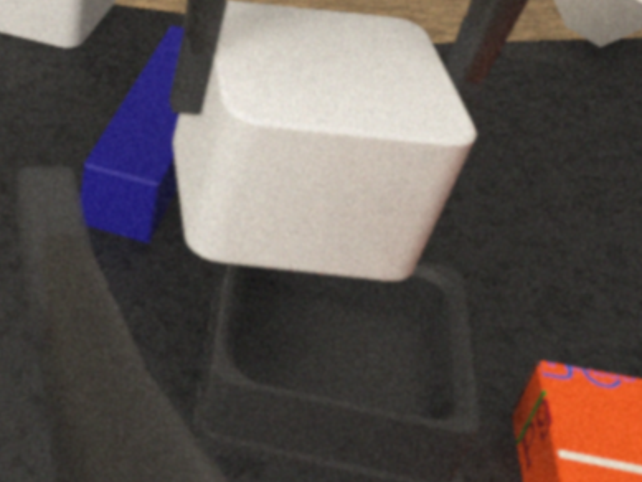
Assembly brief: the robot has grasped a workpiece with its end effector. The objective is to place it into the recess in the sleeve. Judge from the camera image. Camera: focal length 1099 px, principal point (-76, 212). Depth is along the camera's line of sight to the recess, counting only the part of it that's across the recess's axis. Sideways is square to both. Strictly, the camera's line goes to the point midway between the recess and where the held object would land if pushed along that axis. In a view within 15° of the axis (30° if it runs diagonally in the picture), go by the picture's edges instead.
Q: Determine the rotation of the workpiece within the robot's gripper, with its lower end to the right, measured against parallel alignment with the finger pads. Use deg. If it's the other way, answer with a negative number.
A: 0.0

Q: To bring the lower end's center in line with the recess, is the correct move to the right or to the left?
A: right

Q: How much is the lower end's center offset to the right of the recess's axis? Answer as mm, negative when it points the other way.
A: -20.2

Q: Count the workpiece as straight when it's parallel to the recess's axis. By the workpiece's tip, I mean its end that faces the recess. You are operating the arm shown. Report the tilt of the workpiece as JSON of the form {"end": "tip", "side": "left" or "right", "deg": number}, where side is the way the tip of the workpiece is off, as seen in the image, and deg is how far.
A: {"end": "tip", "side": "left", "deg": 3.6}

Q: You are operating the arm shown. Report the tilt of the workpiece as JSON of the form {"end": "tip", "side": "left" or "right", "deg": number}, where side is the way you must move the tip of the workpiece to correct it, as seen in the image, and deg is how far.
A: {"end": "tip", "side": "right", "deg": 3.6}

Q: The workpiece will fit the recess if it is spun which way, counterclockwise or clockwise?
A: clockwise
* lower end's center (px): (285, 201)
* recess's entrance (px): (345, 321)
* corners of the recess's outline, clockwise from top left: (248, 239), (447, 275), (461, 420), (232, 371)
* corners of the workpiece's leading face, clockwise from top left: (173, 131), (367, 151), (415, 283), (190, 258)
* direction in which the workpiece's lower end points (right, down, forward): [-0.06, 0.77, 0.64]
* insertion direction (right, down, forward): [0.00, 0.78, 0.63]
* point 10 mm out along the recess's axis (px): (355, 291)
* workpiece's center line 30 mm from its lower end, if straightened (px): (314, 89)
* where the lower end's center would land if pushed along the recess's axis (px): (258, 306)
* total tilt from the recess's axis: 3.8°
